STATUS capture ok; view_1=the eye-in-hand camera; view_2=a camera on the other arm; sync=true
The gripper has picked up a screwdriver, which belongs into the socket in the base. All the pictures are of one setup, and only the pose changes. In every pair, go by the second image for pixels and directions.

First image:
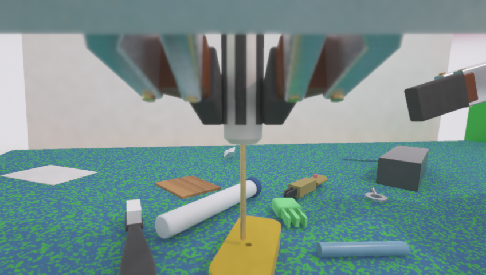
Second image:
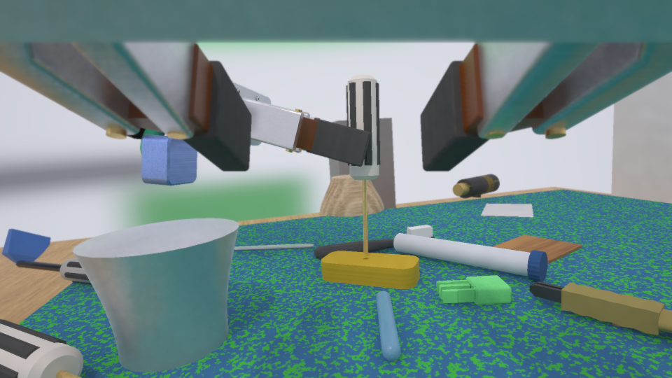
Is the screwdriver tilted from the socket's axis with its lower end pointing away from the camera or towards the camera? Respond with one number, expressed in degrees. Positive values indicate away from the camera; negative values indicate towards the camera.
-3
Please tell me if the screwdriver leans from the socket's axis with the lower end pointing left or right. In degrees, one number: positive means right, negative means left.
-2
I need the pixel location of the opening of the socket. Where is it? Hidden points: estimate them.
(365, 258)
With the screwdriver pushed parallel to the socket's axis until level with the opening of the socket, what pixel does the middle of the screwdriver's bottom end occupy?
(366, 257)

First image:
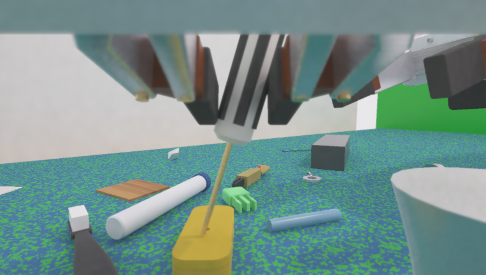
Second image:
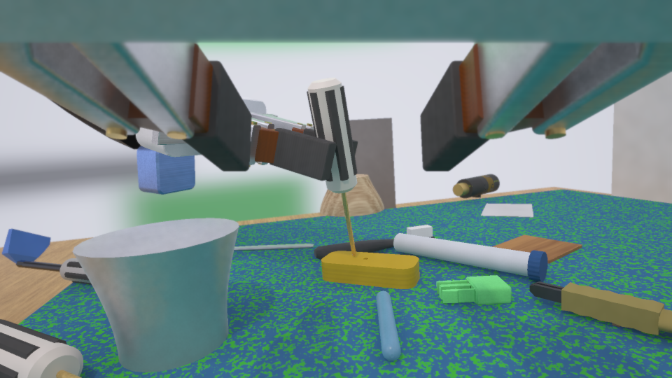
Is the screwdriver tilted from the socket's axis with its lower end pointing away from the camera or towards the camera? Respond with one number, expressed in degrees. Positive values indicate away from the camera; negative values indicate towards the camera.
16
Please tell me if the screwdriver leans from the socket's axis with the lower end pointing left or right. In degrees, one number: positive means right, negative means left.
5
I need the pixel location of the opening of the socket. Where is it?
(365, 258)
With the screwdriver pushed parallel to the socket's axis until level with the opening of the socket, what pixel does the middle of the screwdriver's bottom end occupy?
(354, 257)

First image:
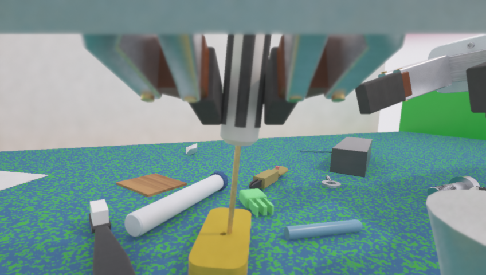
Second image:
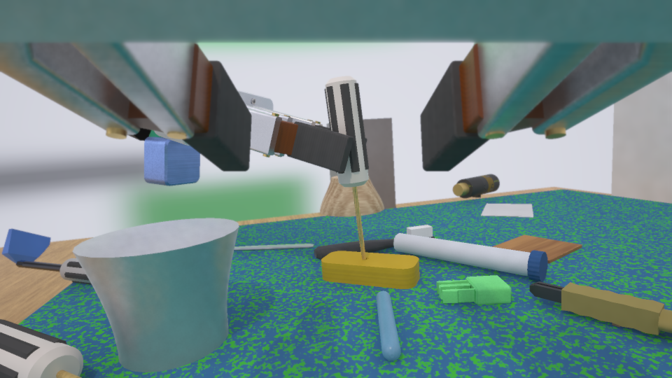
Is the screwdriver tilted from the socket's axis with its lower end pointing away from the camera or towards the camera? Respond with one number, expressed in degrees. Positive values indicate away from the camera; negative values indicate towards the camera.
2
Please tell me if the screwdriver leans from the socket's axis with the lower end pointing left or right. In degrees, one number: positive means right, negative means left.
4
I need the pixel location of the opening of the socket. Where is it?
(365, 258)
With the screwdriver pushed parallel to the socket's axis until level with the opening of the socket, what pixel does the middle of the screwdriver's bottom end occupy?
(364, 260)
